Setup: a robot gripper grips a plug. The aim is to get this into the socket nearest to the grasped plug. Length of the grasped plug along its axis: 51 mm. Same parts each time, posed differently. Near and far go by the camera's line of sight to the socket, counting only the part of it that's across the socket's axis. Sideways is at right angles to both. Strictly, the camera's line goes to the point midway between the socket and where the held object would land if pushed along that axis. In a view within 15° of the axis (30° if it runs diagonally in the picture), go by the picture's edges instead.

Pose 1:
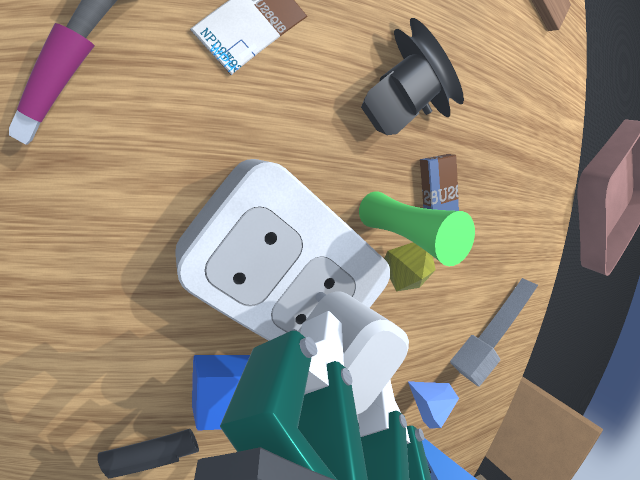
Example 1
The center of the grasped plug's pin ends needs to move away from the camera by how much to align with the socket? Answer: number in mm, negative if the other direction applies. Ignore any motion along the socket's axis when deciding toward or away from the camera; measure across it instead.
-1.5
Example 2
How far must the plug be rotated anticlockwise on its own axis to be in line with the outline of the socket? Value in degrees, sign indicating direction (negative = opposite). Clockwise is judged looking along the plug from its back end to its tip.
-1
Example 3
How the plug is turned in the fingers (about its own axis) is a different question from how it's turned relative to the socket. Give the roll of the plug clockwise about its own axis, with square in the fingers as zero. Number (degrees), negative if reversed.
-9
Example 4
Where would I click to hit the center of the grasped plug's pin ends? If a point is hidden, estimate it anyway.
[306, 315]
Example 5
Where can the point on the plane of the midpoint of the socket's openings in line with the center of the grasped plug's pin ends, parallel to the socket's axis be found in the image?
[305, 314]
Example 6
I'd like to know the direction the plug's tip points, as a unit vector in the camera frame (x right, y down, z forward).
[-0.39, -0.16, 0.91]

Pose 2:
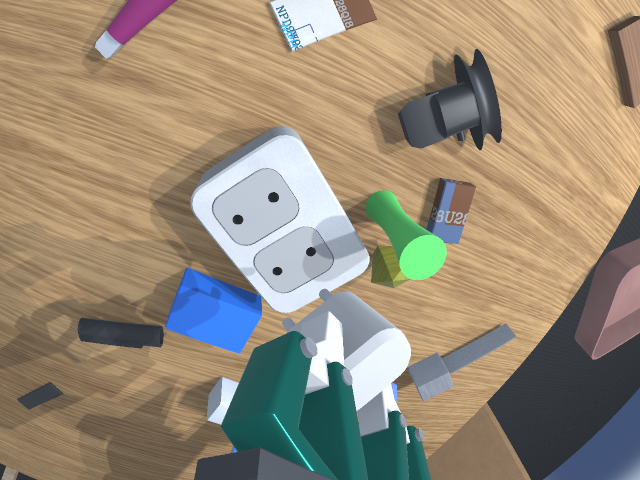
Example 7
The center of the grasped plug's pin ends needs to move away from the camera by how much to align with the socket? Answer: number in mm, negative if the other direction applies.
-3.4
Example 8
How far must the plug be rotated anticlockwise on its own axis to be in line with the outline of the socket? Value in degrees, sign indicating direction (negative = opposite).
1
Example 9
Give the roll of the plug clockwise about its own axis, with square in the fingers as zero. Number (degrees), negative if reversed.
8
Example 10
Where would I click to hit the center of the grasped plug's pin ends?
[305, 307]
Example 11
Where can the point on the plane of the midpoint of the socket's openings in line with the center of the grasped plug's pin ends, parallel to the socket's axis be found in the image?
[297, 267]
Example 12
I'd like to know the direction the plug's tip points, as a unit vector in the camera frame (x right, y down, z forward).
[-0.40, -0.26, 0.88]
